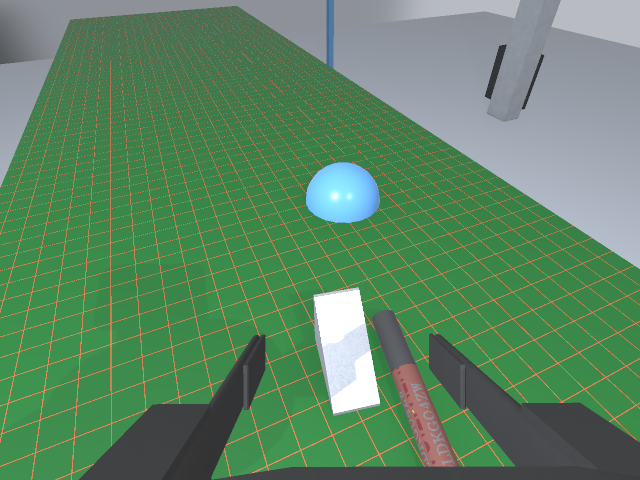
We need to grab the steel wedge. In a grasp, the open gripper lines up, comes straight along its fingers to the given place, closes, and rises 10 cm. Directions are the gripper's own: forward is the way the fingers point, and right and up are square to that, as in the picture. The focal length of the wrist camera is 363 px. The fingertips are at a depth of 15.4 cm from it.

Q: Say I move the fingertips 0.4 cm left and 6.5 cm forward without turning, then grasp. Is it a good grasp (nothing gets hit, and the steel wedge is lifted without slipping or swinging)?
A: Yes

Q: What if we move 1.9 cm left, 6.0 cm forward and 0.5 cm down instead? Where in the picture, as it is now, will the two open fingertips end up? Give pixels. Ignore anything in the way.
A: (249, 326) and (366, 325)

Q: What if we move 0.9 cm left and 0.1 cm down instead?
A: (245, 353) and (408, 353)

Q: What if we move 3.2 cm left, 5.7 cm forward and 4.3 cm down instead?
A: (227, 392) and (345, 392)

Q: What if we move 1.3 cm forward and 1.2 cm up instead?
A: (270, 315) and (420, 314)
